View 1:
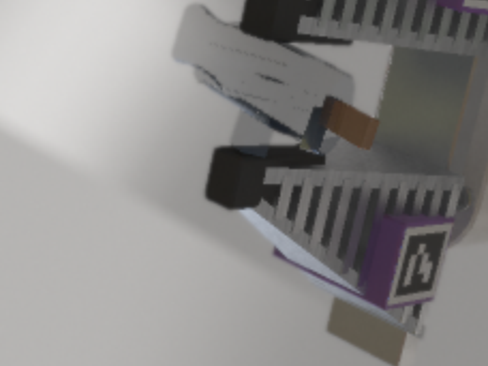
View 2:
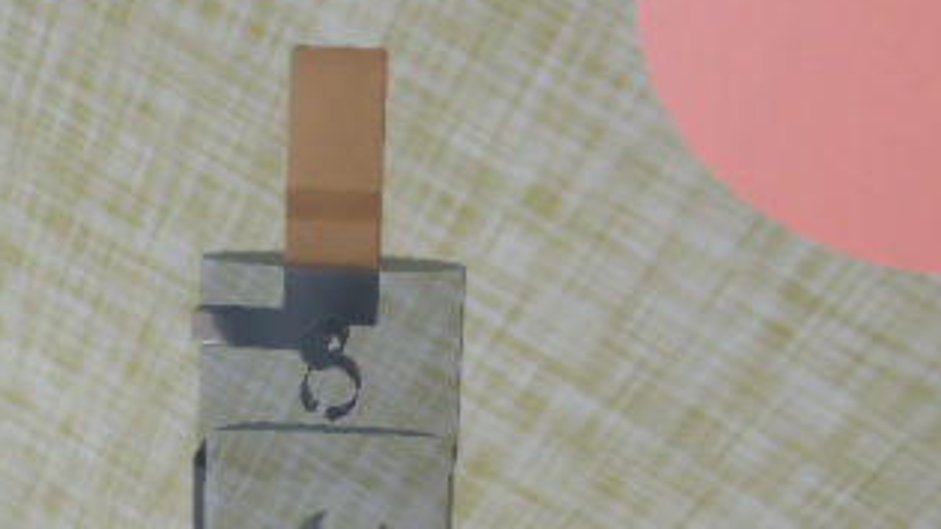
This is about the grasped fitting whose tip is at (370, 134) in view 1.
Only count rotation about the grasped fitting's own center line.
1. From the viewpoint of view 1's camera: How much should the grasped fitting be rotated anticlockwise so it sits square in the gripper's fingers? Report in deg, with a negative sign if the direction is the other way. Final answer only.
7

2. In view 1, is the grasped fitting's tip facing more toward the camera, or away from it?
Toward
